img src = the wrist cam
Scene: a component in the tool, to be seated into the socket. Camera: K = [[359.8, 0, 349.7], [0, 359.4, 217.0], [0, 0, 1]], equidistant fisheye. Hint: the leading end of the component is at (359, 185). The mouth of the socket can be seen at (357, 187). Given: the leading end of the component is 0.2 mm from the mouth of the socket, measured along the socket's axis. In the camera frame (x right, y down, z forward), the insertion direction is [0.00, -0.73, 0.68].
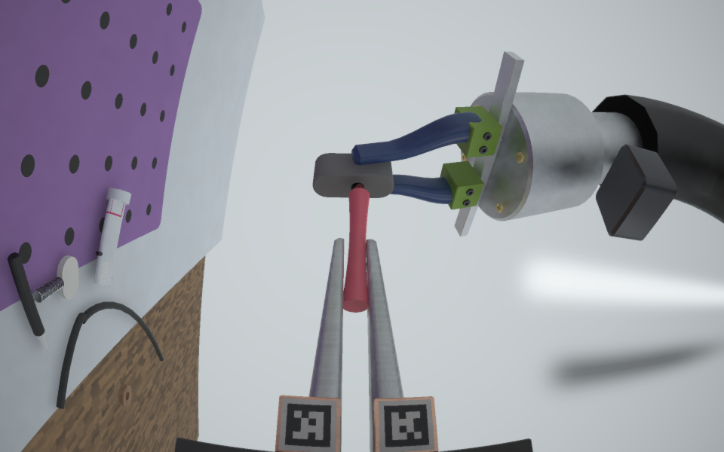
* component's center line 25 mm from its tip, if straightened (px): (360, 226)
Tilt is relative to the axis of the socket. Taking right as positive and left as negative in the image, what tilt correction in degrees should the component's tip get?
-2°
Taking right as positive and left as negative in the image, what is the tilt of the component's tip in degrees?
2°
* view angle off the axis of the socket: 42°
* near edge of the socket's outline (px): (357, 182)
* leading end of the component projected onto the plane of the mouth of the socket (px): (359, 185)
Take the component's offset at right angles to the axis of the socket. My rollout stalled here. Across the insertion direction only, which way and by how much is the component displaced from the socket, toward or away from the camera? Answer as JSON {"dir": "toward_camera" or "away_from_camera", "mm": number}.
{"dir": "toward_camera", "mm": 1.4}
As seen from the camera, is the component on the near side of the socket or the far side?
near
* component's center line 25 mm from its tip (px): (358, 226)
